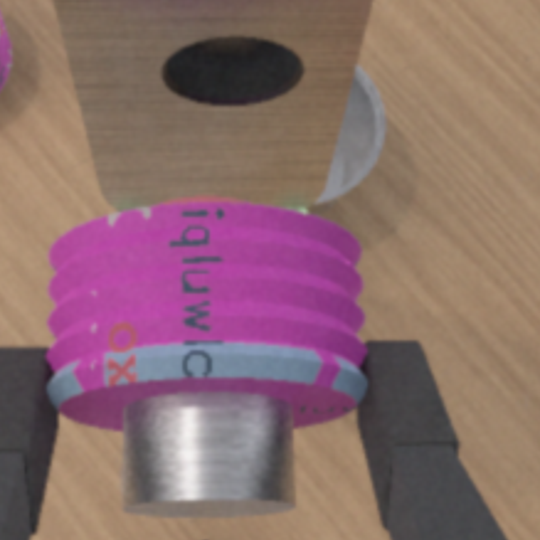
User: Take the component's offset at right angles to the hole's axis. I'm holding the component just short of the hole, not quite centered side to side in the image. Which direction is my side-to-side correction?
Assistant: Rightward.
